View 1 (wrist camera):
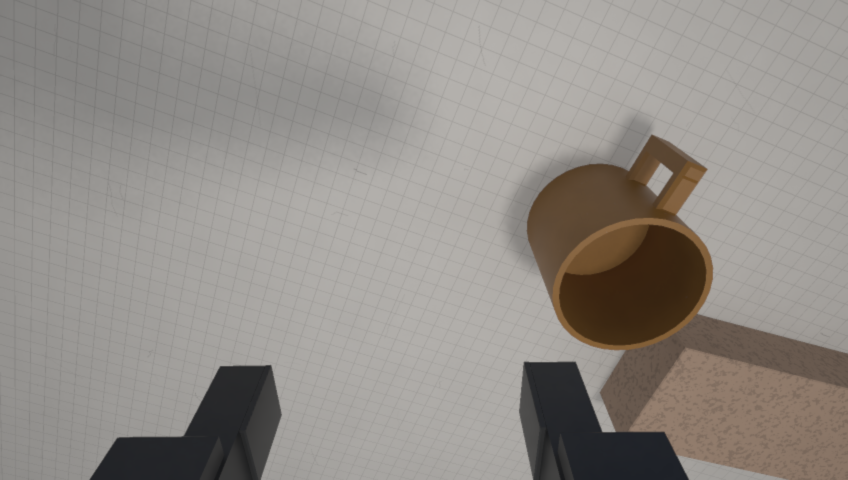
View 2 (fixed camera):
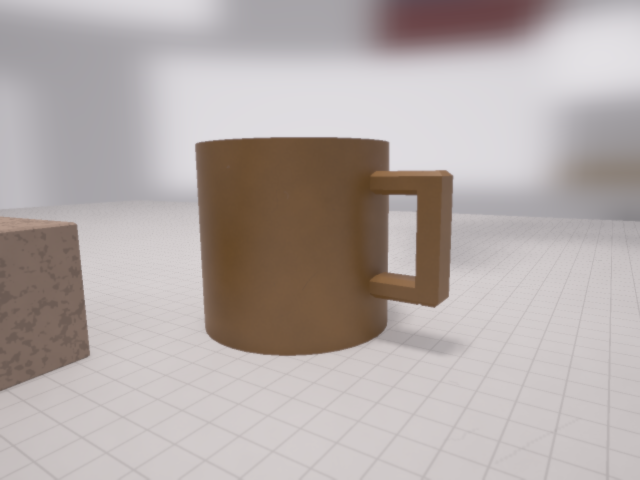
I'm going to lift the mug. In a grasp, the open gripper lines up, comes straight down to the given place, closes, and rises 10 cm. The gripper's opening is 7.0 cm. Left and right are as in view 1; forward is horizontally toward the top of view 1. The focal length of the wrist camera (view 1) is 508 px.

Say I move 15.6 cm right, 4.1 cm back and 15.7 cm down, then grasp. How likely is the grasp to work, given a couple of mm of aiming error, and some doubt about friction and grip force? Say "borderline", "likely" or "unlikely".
likely

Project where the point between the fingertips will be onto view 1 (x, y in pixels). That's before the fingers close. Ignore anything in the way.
(673, 249)
